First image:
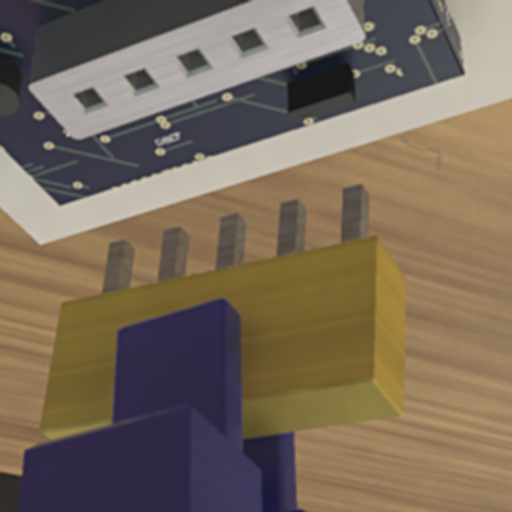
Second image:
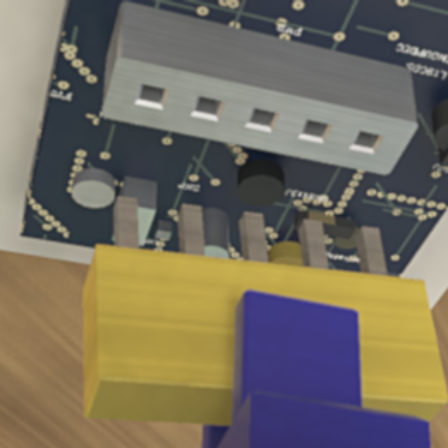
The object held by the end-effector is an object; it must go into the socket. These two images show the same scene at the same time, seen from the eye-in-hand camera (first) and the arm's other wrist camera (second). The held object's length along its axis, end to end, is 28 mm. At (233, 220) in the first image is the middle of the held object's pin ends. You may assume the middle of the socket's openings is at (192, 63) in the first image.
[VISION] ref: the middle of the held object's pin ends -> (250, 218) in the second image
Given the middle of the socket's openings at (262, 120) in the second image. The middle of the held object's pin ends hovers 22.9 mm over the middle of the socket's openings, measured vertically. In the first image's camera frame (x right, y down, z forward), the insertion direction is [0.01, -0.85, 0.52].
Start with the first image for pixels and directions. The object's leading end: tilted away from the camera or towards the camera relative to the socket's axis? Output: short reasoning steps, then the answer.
If it were straight, the object would be seen about 52° from end-on
It's seen about 55° from end-on
Its tail end leans 55 - 52 = 3° away from the camera, so its leading end points towards the camera
Answer: towards
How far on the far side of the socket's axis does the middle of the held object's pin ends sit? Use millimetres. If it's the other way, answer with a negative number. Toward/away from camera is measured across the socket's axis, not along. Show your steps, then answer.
The first image: leading end at (233, 220), socket at (192, 63)
The second image: leading end at (250, 218), socket at (262, 120)
Let g be the gap along the axis, d the offset away from the first image's camera, and s the offset to the right in the first image
s ≈ 5.9 mm
In the first image it looks 18.2 mm out along the axis: 0.7 g + 0.71 d - 0.02 s = 18.2
In the second image it looks 12.3 mm out along the axis: 0.73 g - 0.47 d - 0.5 s = 12.3
Solving: g = 22.9 mm, d = 3.2 mm
Answer: 3.2
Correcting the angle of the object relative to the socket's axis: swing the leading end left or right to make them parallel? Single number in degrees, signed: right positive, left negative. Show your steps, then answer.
Leading end at (233, 220)
10 mm back along its center line: (227, 289)
If it were straight, that would be at (232, 287)
The difference has a component of 5.1 px left
At about 8.5 px/mm, that's 5.1 / 8.5 = 0.6 mm
Its tail end leans asin(0.6 / 10) = 3° that way, so its leading end points right
Answer: -3
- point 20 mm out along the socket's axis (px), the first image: (186, 182)
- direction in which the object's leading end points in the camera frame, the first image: [0.07, -0.87, 0.48]
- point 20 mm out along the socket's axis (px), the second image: (264, 231)
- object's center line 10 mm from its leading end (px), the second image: (257, 283)
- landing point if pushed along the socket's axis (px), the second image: (249, 87)
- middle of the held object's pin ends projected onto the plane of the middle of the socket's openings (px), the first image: (236, 82)
